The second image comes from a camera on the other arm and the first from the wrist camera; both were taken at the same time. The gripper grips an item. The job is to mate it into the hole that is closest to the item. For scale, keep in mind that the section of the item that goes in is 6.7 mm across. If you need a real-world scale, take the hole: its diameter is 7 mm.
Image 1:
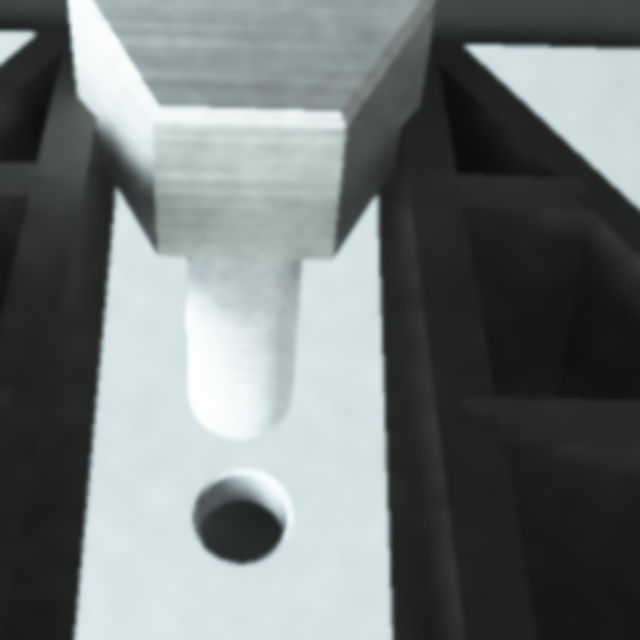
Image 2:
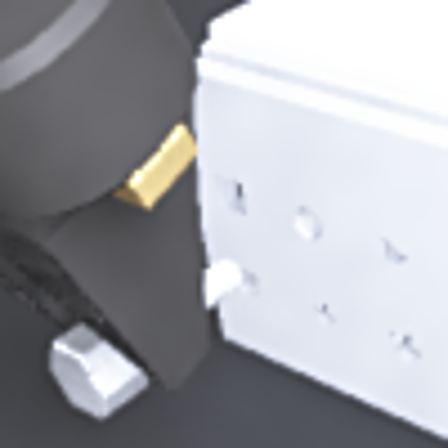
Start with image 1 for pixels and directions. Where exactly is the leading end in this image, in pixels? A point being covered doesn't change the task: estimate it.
[241, 390]
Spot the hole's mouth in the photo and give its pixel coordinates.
[242, 516]
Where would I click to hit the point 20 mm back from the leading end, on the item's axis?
[246, 230]
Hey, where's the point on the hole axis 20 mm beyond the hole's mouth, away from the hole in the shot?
[245, 406]
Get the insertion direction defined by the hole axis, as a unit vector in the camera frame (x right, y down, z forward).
[-0.04, 0.57, 0.82]
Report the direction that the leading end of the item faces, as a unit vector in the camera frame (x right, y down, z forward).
[-0.05, 0.60, 0.80]
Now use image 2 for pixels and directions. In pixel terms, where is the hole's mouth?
[308, 223]
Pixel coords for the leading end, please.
[229, 273]
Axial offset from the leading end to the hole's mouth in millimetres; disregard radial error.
24.0 mm
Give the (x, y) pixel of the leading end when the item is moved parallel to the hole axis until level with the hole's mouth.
[308, 221]
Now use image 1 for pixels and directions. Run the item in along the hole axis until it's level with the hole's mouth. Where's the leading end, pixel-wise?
[238, 525]
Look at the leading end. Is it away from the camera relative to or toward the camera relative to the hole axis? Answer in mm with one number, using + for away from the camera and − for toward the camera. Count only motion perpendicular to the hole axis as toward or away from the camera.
-0.7
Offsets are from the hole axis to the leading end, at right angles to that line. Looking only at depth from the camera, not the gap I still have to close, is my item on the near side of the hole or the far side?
It's on the near side.
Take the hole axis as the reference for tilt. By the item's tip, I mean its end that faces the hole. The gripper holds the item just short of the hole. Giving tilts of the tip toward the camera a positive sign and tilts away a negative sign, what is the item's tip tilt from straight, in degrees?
+2°
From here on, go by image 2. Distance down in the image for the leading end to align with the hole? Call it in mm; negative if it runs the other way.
0.4
